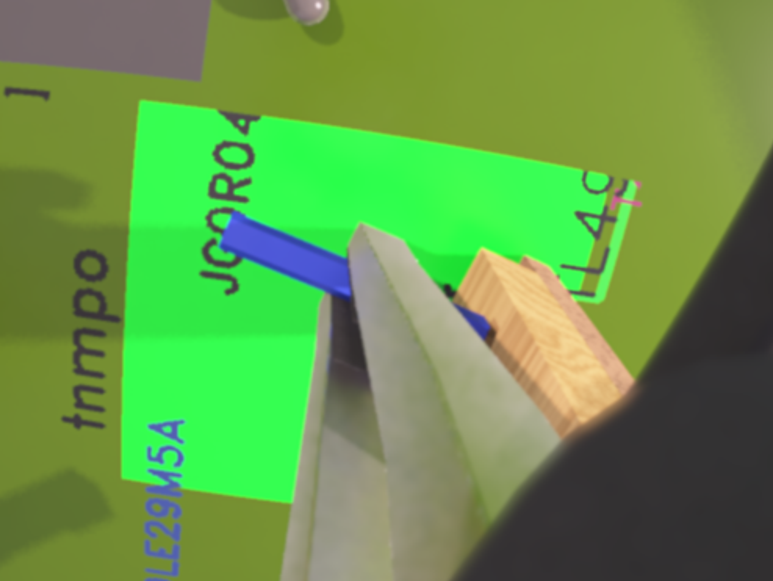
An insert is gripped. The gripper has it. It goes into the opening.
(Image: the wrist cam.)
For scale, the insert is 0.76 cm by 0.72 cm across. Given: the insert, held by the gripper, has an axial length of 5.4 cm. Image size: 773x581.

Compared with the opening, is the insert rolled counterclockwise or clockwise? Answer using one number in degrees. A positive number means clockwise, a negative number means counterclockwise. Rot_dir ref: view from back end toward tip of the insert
0
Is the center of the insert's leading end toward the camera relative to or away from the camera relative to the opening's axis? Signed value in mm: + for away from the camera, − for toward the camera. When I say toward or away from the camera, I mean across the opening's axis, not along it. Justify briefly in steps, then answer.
Tip at (480, 335), opening at (488, 337)
Gap along the axis ≈ 2.0 mm
Pushed straight in, it lands at (488, 338)
Its miss has a component of 1.2 px toward the camera
Scale that way ≈ 1.9 px/mm
Offset = 1.2 / 1.9 = 0.6 mm
Answer: -0.6
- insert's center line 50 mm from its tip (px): (246, 238)
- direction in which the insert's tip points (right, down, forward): [0.91, 0.38, 0.17]
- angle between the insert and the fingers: 90 degrees
